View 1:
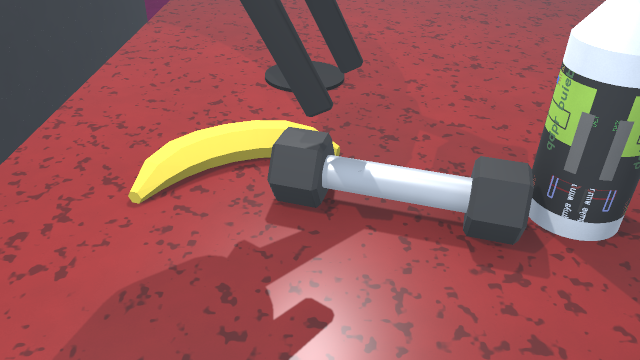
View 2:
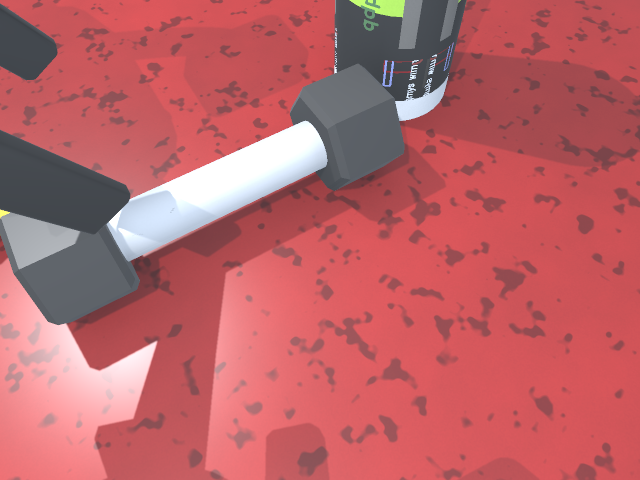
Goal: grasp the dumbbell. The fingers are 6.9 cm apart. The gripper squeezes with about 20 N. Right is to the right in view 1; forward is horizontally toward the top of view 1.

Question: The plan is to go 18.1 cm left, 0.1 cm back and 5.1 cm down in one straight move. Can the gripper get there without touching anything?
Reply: Yes.
